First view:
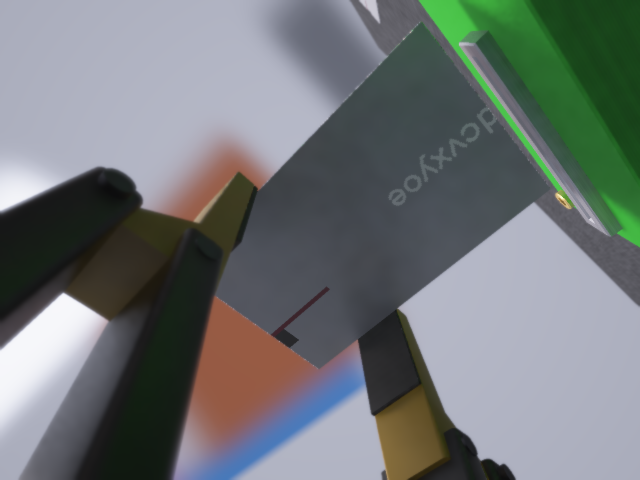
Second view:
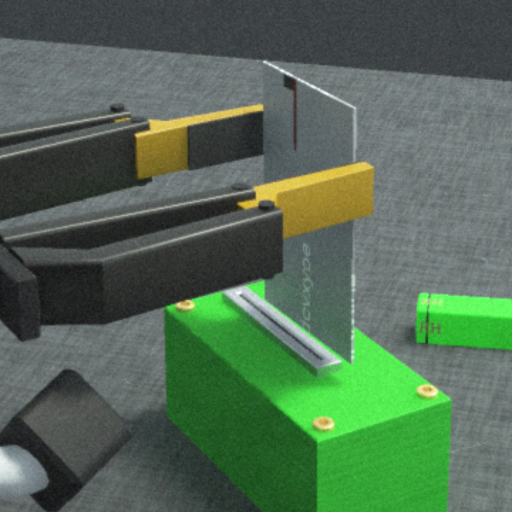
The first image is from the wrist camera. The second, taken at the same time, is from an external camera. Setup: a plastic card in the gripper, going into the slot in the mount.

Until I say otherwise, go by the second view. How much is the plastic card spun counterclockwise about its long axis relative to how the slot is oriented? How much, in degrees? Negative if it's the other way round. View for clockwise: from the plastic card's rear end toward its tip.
0

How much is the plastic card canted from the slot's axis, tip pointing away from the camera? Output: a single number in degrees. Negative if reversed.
-1

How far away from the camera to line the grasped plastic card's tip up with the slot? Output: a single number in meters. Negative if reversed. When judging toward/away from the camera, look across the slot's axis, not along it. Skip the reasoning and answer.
+0.0107

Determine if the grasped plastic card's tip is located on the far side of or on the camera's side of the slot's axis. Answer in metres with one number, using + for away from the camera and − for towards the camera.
-0.0107

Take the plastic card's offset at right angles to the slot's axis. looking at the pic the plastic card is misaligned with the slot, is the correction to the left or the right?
to the left

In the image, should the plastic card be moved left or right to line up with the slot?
Left
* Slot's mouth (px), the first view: (539, 147)
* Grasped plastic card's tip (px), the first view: (492, 112)
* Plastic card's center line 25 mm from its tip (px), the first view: (410, 185)
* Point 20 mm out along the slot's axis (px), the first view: (470, 202)
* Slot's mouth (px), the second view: (279, 324)
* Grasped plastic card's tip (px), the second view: (307, 331)
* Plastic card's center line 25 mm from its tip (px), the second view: (307, 261)
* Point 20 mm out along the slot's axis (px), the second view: (279, 270)
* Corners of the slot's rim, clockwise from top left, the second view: (239, 294), (242, 293), (322, 356), (319, 357)
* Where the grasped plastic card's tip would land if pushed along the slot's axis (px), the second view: (307, 339)
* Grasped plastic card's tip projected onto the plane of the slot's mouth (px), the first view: (503, 103)
